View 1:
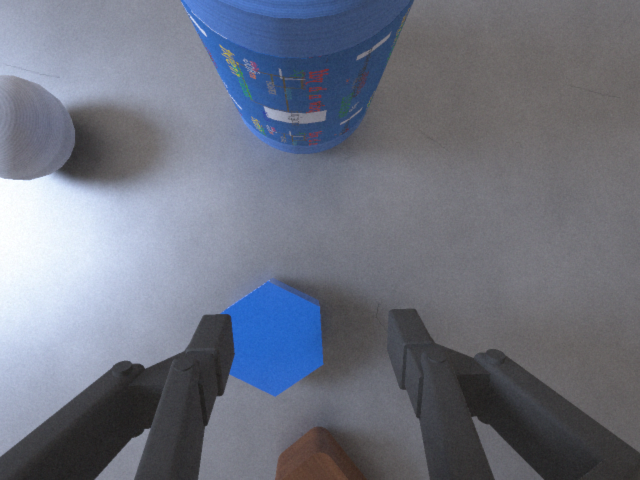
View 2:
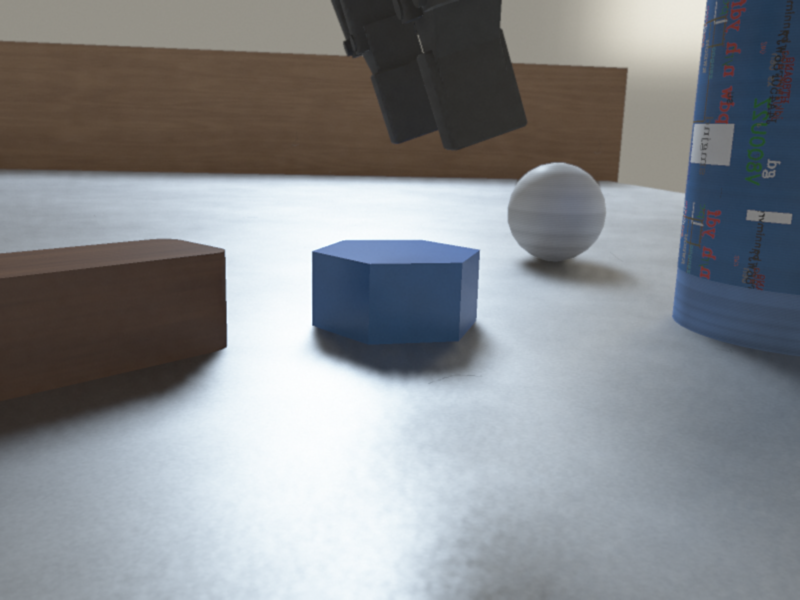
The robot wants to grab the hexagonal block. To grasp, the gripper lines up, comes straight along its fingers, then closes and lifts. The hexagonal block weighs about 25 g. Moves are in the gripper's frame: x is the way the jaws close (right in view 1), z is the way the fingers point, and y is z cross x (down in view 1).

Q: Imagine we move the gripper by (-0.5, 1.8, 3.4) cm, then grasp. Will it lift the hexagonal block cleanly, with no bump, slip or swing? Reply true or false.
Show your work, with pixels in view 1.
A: Open fingertips: (237, 329) and (357, 326)
Their height above the table: 1.2 cm
Way in: a finger hits the hexagonal block at (222, 360).
Answer: false
